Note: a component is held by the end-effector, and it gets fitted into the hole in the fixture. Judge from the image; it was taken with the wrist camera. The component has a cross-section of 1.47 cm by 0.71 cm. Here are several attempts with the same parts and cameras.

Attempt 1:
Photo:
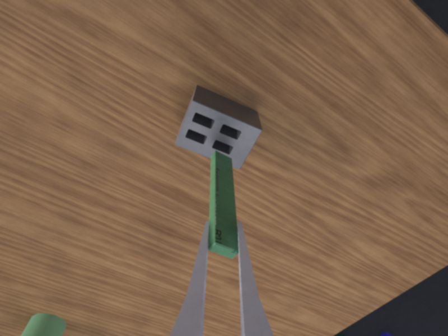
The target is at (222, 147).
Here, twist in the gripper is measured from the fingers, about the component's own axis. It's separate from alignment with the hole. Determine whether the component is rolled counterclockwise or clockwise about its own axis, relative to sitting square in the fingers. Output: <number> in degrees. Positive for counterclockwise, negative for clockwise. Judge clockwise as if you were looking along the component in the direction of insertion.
-31.3

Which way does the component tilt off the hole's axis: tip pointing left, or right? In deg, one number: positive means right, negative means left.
-1.4

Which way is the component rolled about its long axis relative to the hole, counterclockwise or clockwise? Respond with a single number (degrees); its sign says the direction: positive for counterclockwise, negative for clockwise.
-7.5
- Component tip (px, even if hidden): (221, 157)
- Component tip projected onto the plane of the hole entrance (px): (221, 149)
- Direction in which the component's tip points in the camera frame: [-0.02, -0.59, 0.81]

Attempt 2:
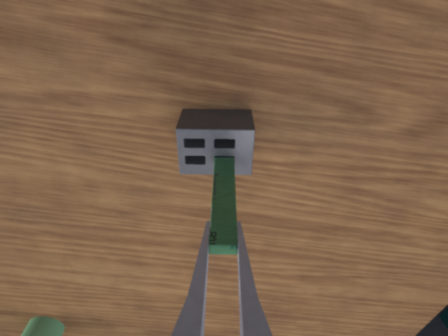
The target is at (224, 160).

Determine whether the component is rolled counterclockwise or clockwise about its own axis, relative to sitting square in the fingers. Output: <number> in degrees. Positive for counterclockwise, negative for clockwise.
0.0

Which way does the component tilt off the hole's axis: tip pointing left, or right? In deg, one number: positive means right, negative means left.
0.0

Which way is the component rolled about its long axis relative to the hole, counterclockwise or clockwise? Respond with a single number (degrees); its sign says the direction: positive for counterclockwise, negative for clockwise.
0.0
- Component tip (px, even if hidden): (224, 160)
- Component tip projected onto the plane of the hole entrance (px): (224, 160)
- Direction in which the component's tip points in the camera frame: [0.01, -0.55, 0.84]

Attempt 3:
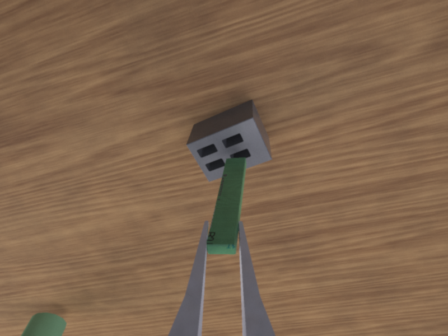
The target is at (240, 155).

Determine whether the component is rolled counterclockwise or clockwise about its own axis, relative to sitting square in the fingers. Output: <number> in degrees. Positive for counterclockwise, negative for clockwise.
+8.5

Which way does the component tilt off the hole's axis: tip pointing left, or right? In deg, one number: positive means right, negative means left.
+3.6

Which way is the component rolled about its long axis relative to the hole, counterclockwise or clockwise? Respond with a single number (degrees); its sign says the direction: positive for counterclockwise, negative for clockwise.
-17.9
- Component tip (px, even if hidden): (236, 161)
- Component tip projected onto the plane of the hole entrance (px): (236, 154)
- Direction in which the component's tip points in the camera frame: [0.13, -0.54, 0.83]

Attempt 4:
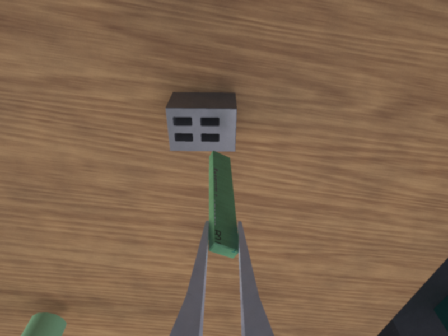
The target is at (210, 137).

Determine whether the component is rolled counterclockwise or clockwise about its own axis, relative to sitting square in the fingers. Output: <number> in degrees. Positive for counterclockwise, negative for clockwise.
-28.5

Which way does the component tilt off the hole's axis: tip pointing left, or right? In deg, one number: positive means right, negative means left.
-2.7

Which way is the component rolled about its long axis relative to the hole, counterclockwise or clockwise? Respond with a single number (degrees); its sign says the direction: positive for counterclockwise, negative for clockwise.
-28.4
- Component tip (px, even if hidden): (219, 157)
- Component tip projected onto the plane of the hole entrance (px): (220, 138)
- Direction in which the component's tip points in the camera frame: [-0.04, -0.59, 0.81]
